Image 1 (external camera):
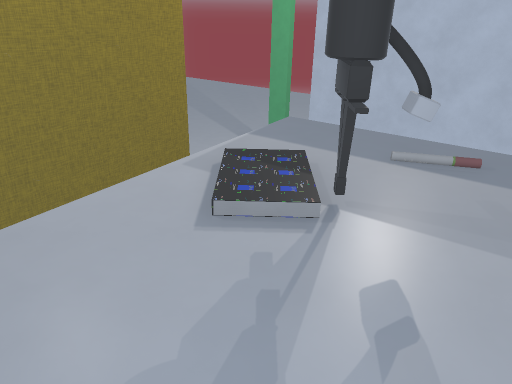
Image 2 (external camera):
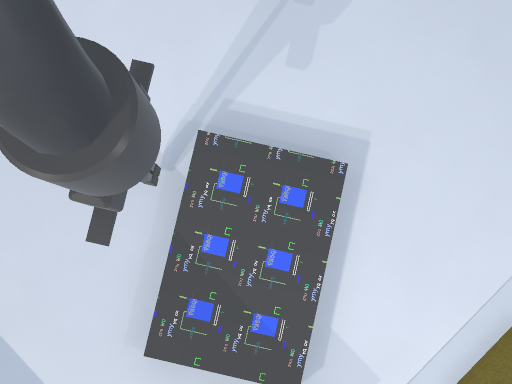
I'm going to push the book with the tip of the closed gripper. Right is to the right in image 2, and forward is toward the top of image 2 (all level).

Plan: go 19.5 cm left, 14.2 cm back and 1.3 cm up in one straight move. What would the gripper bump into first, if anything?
Nothing
